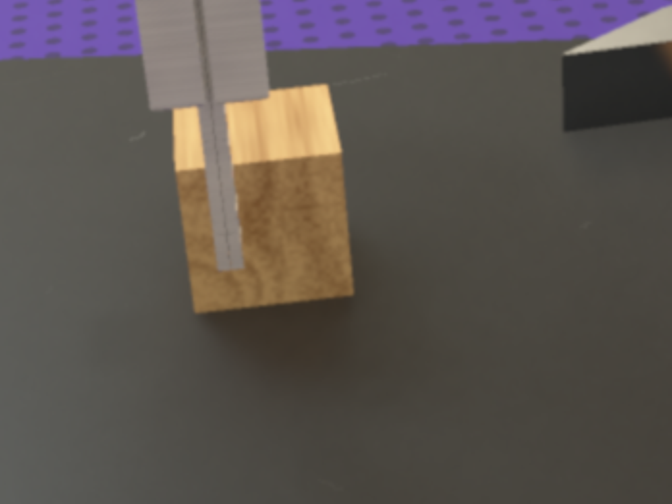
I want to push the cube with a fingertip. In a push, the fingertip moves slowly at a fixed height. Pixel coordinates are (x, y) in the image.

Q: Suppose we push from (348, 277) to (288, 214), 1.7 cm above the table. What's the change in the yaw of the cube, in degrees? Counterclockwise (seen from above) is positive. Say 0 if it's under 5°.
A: 18
